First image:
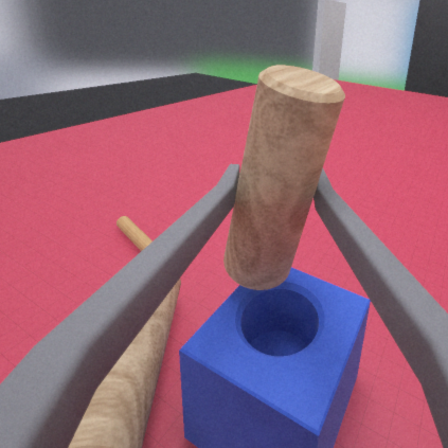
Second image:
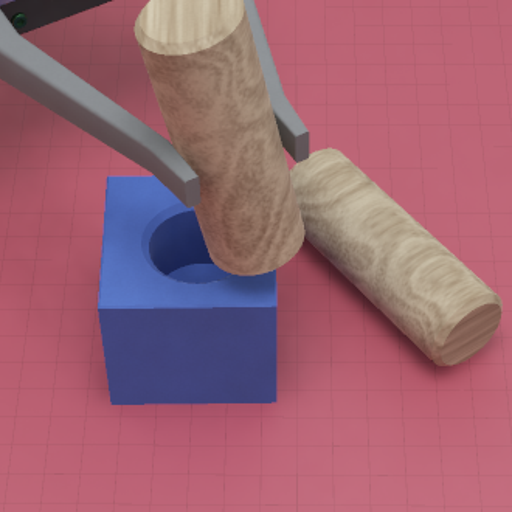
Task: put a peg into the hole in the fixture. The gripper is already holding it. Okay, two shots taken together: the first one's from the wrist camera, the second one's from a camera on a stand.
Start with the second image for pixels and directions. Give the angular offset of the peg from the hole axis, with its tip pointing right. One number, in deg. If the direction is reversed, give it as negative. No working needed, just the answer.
12
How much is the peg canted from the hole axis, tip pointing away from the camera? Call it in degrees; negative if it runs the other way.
-2
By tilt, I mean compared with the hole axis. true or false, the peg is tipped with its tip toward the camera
true
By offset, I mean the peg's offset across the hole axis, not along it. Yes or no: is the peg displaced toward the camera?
Yes
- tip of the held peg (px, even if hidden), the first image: (257, 263)
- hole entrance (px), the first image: (280, 314)
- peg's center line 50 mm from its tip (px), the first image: (283, 161)
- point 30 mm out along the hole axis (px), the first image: (285, 247)
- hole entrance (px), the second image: (198, 241)
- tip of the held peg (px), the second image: (257, 244)
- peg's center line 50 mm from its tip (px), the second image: (216, 107)
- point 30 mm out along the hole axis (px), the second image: (194, 164)
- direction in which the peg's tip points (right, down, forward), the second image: [0.22, 0.60, 0.77]
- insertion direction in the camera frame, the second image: [0.02, 0.59, 0.81]
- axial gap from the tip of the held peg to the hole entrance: 8.6 mm
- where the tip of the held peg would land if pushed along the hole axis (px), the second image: (258, 265)
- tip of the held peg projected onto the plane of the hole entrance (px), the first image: (256, 280)
